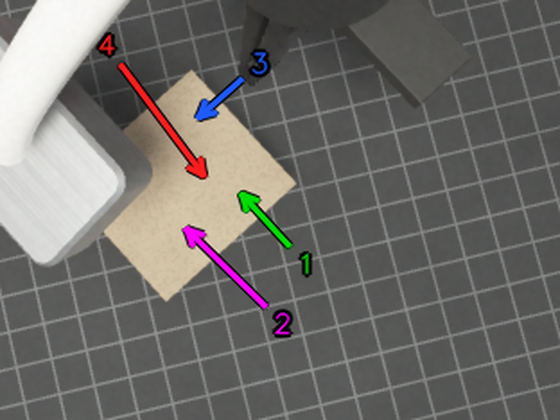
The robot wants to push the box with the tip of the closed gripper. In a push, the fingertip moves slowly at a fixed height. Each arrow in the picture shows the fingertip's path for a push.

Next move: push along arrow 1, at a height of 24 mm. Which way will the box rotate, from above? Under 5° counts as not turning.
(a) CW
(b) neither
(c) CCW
c
